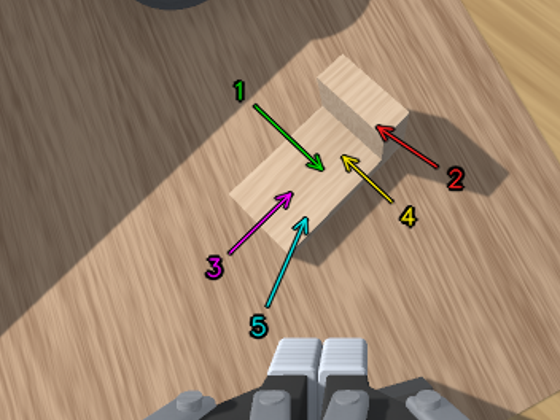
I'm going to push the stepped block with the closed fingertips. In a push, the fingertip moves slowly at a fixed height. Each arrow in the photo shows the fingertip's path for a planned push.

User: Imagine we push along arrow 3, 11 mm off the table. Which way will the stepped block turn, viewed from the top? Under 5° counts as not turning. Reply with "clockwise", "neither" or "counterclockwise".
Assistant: neither
